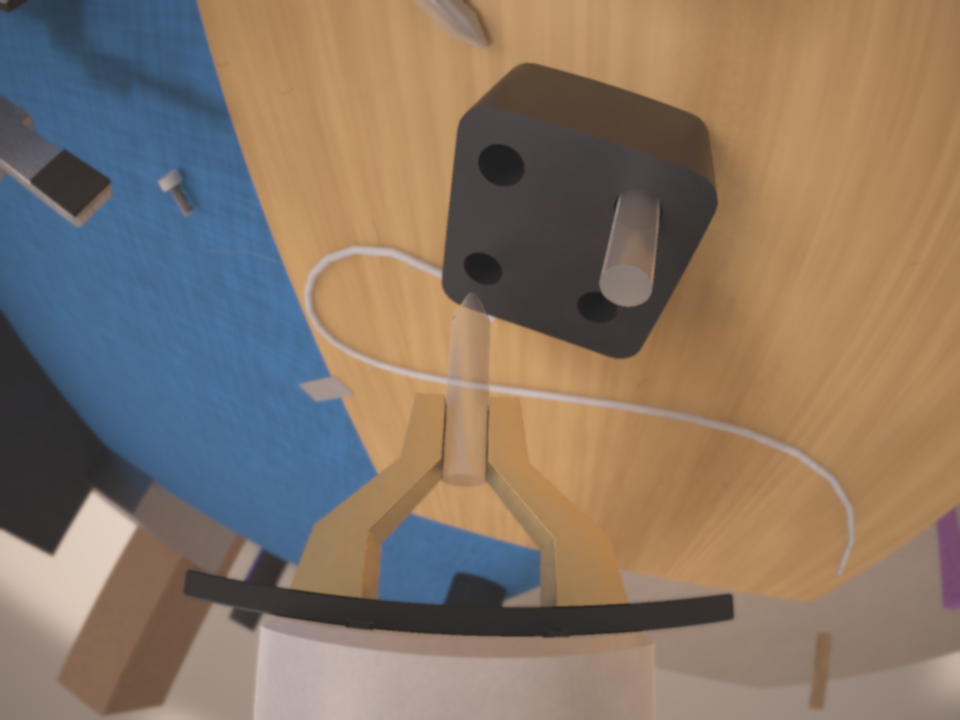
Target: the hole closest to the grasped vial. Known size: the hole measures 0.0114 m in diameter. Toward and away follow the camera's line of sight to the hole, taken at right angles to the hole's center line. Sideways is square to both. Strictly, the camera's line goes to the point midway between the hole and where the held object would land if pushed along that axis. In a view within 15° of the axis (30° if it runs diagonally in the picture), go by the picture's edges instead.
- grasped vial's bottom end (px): (472, 295)
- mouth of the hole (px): (482, 268)
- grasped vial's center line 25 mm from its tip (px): (468, 376)
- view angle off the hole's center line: 43°
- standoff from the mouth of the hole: 8 mm
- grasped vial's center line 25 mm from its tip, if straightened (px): (437, 362)
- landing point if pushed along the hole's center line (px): (481, 277)
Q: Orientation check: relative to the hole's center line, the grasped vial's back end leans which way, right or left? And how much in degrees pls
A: 19° right
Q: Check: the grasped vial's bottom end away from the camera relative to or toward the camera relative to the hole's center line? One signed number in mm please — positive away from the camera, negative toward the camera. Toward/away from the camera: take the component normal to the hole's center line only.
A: 3
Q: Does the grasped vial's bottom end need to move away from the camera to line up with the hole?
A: no
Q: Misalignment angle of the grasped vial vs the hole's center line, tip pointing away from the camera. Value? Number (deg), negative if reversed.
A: -3
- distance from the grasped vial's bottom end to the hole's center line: 3 mm
